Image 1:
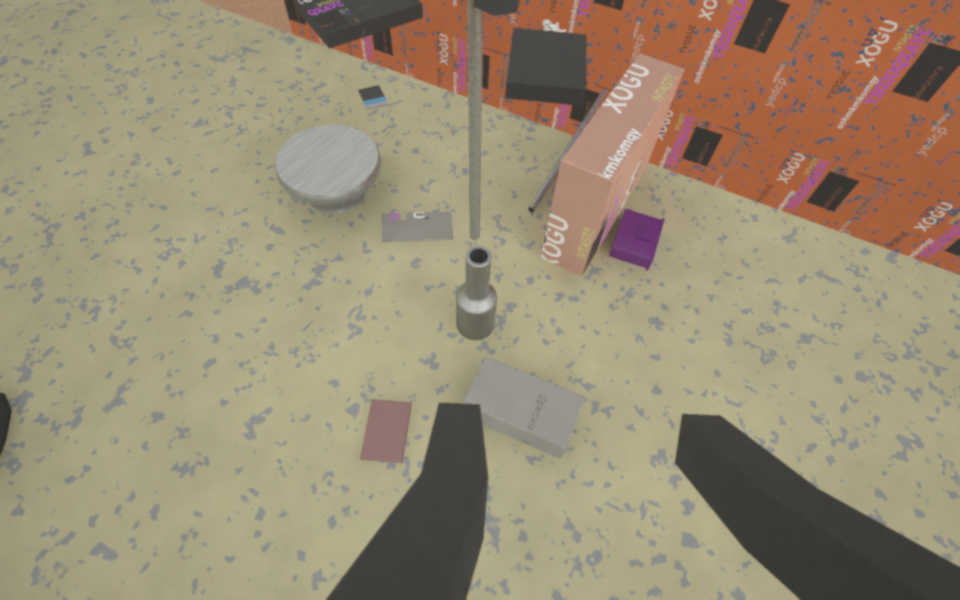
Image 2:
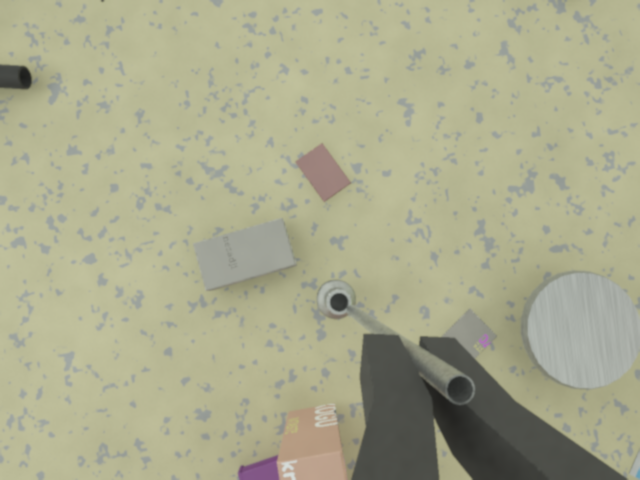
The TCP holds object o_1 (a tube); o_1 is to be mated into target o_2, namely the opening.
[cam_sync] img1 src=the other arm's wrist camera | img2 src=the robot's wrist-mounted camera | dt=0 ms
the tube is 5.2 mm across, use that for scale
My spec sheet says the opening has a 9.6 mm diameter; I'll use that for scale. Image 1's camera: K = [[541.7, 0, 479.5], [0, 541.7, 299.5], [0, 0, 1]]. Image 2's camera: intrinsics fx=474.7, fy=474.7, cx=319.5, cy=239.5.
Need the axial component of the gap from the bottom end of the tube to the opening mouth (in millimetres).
7.8 mm
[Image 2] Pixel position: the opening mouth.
(339, 302)
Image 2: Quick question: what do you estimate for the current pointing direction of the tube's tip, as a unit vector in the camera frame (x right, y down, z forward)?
[-0.06, 0.05, 1.00]
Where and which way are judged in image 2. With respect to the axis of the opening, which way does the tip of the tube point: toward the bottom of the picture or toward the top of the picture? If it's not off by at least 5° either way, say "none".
none
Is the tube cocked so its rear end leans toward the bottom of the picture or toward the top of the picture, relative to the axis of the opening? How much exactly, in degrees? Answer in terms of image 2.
down, 2°
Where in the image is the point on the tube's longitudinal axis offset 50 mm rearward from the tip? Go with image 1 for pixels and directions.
(474, 154)
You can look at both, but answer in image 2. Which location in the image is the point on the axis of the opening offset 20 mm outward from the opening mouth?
(341, 304)
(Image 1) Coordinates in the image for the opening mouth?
(478, 256)
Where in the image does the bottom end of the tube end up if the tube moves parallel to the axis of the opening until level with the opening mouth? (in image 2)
(350, 309)
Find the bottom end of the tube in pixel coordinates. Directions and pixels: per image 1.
(474, 235)
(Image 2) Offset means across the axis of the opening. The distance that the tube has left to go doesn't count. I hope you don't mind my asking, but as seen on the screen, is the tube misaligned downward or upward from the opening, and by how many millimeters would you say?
Downward, 3.5 mm
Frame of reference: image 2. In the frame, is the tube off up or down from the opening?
down
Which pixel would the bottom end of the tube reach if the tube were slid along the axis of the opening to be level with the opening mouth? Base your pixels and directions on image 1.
(474, 245)
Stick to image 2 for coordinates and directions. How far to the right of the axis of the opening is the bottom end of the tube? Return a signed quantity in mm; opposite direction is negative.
5.8
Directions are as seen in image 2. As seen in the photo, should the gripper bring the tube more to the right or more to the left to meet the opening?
It should bring it more to the left.
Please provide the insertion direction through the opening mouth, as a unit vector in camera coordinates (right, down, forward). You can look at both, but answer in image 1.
[-0.03, 0.54, 0.84]
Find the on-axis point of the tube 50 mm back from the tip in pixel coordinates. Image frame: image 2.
(368, 322)
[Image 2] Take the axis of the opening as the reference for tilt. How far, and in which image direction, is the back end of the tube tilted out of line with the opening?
3° to the right
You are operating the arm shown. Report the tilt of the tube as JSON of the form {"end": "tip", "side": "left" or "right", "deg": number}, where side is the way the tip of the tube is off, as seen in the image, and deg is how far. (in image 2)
{"end": "tip", "side": "left", "deg": 3}
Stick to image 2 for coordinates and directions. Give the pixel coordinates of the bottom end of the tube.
(351, 310)
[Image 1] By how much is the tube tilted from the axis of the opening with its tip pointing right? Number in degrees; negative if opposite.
1
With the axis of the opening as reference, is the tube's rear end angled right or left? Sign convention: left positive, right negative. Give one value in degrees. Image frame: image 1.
1
